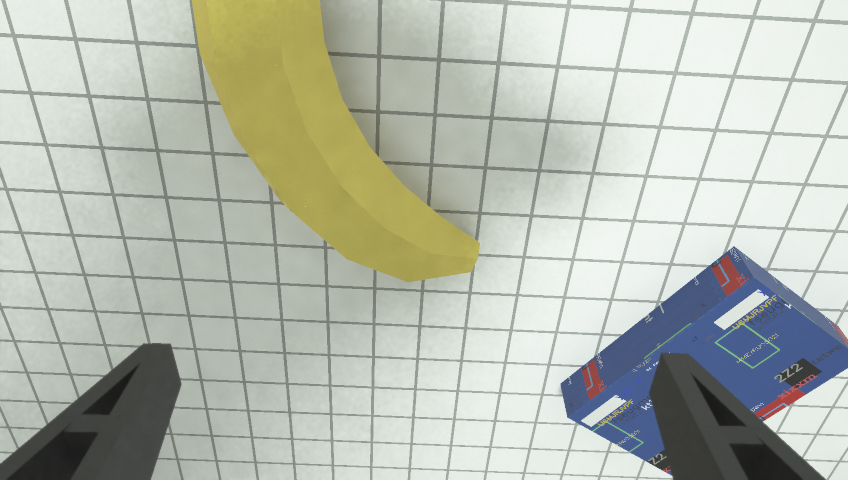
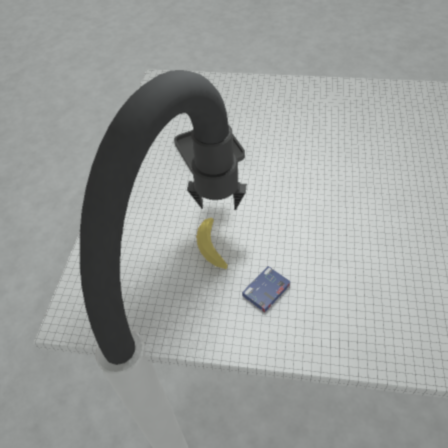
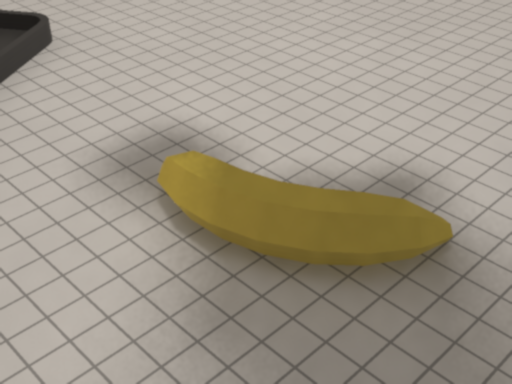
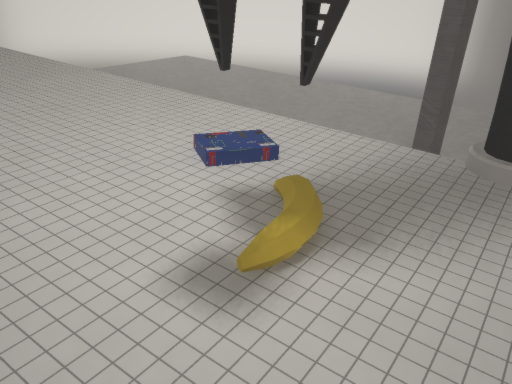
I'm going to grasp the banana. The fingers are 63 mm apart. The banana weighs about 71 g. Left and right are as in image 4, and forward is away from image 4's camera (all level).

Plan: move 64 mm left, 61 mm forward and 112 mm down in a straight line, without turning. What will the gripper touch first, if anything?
Nothing
